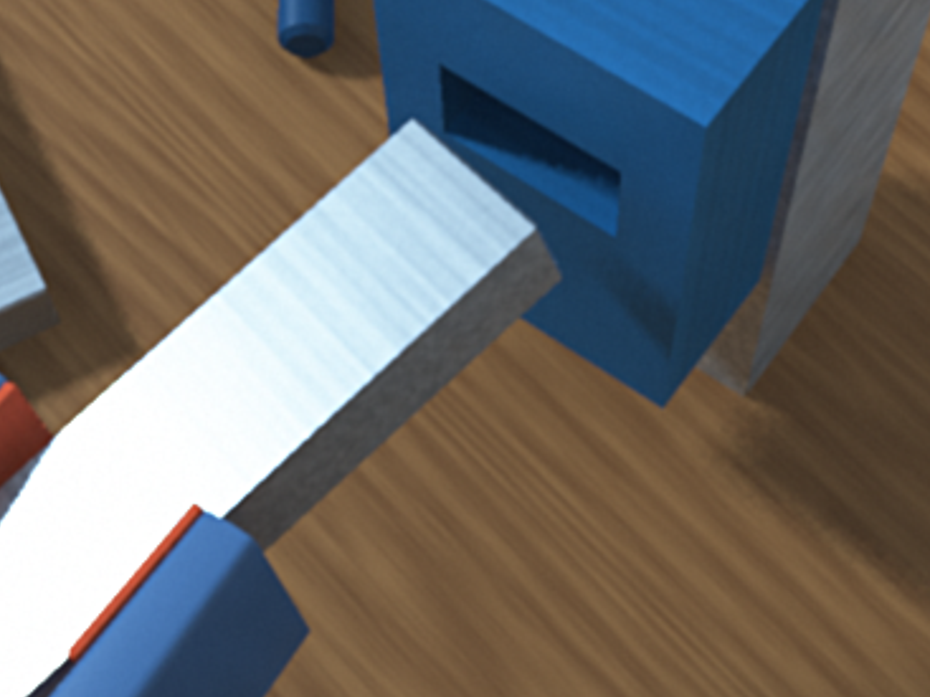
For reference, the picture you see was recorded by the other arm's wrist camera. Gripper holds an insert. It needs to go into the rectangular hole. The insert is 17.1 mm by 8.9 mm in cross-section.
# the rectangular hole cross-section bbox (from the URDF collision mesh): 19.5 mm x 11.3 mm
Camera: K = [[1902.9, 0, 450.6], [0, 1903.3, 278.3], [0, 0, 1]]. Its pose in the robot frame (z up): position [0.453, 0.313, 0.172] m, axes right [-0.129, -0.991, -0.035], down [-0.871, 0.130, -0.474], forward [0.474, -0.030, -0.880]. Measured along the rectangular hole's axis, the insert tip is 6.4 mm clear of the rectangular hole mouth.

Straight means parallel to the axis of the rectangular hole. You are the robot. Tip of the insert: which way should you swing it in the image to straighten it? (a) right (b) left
b

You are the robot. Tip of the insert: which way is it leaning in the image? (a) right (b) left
a

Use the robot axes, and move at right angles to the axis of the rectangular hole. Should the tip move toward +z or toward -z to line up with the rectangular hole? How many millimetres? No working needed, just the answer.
-z, 1 mm

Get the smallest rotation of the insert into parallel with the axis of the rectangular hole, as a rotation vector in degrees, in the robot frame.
[8, 8, 12]

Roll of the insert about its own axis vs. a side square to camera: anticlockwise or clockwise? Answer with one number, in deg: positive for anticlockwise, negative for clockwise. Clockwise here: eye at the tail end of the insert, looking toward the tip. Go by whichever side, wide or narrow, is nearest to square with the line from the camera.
34.2

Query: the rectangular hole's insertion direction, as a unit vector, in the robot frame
[0.72, -0.70, 0.00]

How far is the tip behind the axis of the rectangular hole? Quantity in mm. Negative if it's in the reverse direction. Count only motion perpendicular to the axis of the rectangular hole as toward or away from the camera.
-2

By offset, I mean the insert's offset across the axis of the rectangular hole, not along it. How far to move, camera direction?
2 mm away from the camera.

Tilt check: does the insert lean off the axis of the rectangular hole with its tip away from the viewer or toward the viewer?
Toward

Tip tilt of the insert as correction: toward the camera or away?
As correction, the tip should be tilted 14.4° away from the camera.

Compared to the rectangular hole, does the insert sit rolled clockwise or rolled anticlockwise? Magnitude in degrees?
Anticlockwise, 12.0°

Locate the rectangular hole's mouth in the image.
(528, 151)

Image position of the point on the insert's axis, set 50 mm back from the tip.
(57, 587)

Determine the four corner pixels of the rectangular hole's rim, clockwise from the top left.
(438, 63), (621, 172), (615, 237), (443, 132)

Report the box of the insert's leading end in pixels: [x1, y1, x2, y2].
[419, 121, 561, 270]

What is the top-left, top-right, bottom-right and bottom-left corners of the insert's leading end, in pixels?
(419, 121), (537, 224), (561, 270), (447, 168)

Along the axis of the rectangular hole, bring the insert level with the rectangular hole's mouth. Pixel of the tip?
(532, 145)

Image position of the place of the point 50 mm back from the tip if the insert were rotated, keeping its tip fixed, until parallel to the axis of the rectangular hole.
(113, 643)

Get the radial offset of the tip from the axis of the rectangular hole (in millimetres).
2 mm
